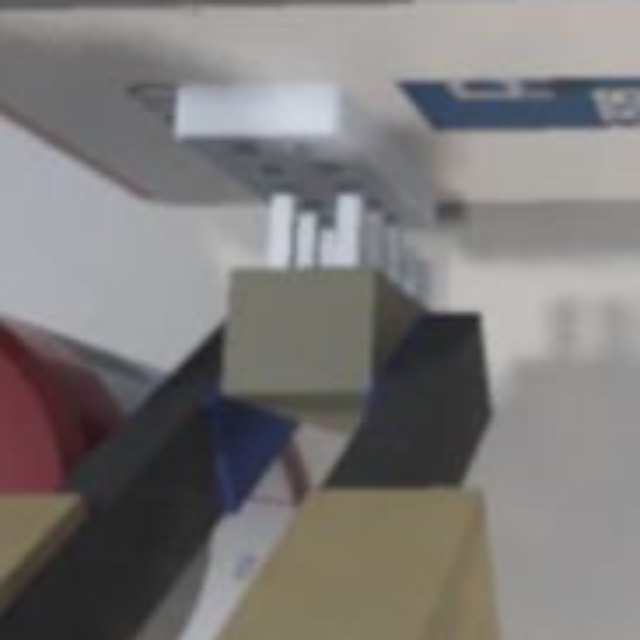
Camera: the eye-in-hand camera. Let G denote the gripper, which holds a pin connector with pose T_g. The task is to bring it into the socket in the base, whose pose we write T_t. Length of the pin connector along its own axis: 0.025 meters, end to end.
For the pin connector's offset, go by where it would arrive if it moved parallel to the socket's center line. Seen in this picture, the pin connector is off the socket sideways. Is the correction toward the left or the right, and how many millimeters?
Toward the left, 5 mm
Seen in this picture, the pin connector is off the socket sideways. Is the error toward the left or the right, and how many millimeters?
Toward the right, 5 mm
